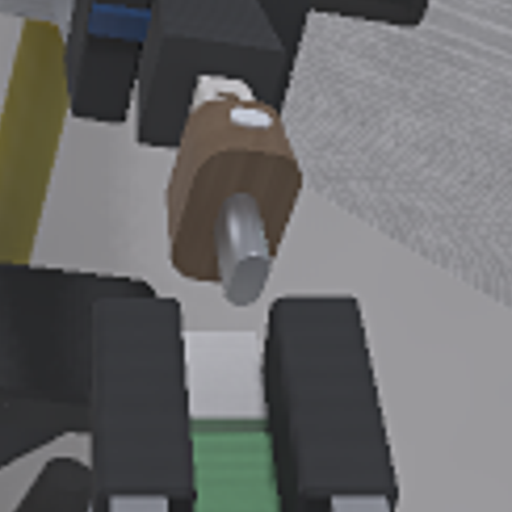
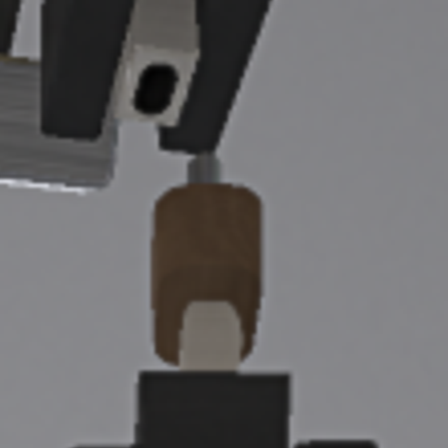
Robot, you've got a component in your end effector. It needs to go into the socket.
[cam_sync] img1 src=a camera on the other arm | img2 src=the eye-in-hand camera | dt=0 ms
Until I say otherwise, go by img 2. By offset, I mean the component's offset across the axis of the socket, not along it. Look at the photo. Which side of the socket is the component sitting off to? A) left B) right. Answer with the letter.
B
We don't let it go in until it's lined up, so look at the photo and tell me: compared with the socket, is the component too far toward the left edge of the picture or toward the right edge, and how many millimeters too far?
Toward the right edge, 4.4 mm
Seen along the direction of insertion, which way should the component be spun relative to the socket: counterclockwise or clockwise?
It should be spun clockwise.
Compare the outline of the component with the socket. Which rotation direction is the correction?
Clockwise
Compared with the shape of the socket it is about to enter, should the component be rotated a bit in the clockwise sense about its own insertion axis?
Yes
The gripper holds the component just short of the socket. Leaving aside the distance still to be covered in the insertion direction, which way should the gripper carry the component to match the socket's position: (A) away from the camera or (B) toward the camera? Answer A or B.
B
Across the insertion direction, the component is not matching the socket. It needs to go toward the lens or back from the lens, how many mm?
Toward the lens, 1.0 mm.
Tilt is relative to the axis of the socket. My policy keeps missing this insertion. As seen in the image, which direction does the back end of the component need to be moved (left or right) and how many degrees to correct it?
Right, 2.3 degrees
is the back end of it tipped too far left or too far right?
left
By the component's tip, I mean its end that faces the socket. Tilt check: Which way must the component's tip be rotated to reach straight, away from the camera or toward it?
The tip must be rotated 1.7° toward the camera.
